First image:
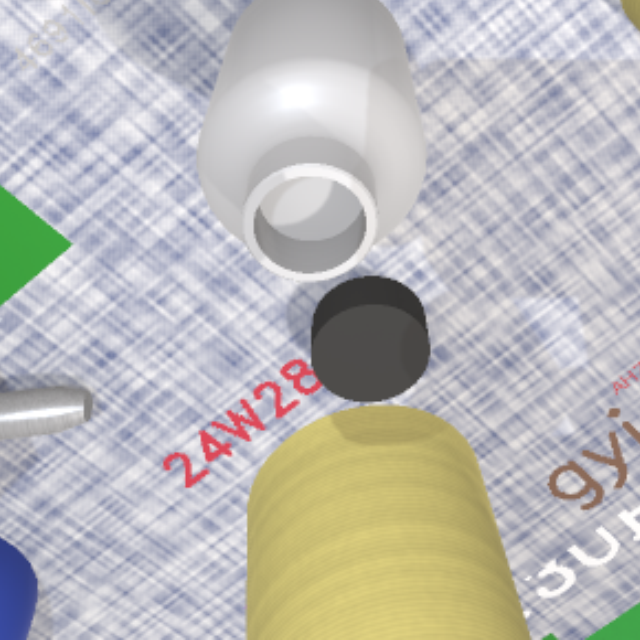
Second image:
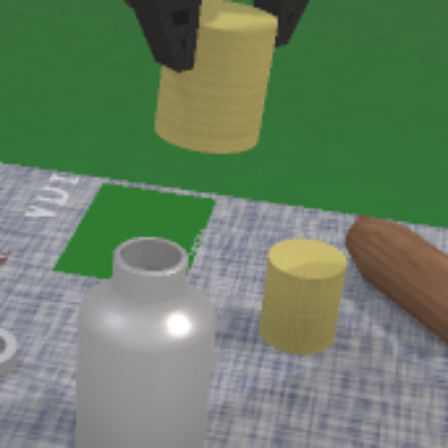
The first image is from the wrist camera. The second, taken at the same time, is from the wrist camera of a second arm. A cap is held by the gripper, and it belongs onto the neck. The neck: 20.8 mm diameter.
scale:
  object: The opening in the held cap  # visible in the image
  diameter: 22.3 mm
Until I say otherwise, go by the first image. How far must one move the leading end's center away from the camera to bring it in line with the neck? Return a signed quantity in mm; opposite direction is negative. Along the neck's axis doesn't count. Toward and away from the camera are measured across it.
-10.5

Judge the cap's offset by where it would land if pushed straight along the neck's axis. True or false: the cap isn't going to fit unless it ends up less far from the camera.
True

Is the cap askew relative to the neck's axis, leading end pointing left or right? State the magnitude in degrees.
left, 4.8°

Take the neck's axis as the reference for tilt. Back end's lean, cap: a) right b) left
a

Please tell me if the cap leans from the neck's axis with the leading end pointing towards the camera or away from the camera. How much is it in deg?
away, 0.6°

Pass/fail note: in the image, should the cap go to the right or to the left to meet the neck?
To the left

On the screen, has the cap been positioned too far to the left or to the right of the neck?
It has been positioned too far to the right.
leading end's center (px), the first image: (366, 497)
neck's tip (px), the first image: (310, 225)
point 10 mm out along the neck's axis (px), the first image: (308, 265)
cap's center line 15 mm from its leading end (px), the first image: (384, 627)
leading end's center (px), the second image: (206, 133)
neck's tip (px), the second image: (151, 254)
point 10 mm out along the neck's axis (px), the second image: (153, 223)
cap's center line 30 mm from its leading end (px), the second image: (223, 19)
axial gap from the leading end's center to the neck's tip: 39.3 mm
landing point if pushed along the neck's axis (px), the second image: (194, 265)
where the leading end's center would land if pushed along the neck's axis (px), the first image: (357, 282)
